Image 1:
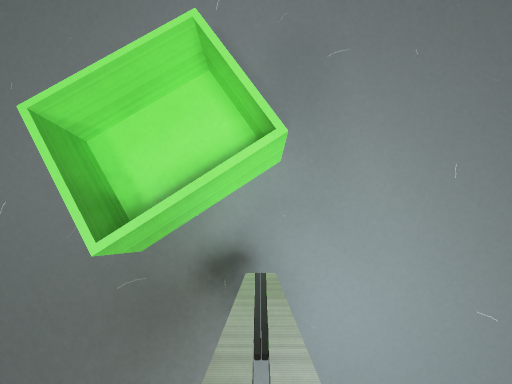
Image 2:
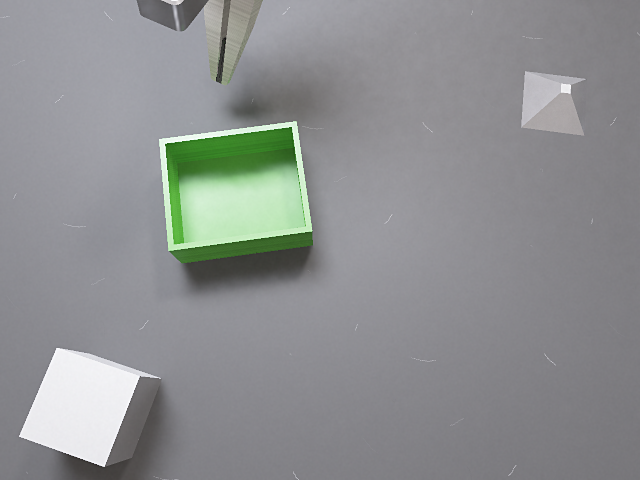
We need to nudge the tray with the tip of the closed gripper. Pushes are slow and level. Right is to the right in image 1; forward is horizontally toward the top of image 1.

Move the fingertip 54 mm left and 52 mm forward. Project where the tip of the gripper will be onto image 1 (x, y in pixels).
(156, 169)

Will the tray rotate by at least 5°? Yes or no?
Yes

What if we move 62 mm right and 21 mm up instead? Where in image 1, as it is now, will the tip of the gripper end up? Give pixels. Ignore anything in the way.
(424, 284)

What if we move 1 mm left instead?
(259, 275)
